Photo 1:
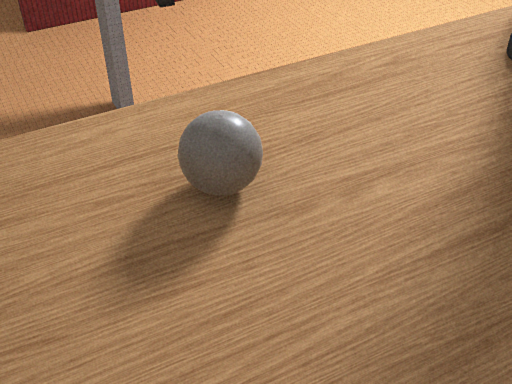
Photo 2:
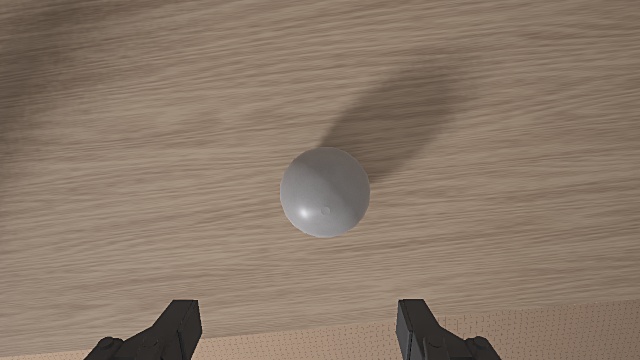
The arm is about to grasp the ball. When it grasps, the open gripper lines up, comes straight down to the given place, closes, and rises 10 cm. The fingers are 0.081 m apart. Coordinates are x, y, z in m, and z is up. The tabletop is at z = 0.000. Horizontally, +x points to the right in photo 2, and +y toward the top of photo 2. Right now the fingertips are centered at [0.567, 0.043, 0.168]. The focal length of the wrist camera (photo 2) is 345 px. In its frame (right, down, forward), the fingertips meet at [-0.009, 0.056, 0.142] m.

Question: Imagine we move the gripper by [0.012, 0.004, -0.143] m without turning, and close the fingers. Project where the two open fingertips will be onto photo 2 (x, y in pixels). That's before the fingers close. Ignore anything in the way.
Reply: [274, 185] and [375, 185]

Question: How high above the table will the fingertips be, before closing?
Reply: 0.025 m

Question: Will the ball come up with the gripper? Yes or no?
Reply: Yes
